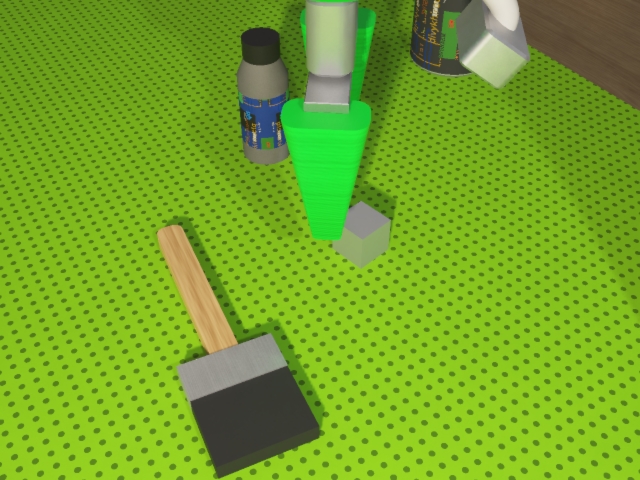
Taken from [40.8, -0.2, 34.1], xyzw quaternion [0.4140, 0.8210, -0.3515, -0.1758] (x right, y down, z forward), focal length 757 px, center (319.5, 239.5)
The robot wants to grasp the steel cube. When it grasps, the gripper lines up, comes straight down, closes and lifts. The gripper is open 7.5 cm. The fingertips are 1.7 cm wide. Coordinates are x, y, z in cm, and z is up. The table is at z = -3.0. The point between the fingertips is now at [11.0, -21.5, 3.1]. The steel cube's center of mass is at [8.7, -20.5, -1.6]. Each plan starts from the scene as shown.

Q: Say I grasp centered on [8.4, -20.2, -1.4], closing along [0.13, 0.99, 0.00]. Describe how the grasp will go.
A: It's held firmly, and lifts cleanly.

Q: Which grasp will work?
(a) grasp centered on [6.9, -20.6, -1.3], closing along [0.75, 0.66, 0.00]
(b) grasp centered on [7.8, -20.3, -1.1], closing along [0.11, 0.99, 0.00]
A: (b)

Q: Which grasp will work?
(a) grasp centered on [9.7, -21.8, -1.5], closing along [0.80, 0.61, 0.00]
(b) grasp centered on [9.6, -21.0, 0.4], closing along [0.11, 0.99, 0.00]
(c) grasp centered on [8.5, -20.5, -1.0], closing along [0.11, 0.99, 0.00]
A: (c)

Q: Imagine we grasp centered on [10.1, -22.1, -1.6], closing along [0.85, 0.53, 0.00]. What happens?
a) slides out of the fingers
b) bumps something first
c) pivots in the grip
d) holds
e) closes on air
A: a

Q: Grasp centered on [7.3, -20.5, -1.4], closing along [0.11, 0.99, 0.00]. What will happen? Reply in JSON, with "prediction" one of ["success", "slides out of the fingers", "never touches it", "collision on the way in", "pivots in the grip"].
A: {"prediction": "success"}
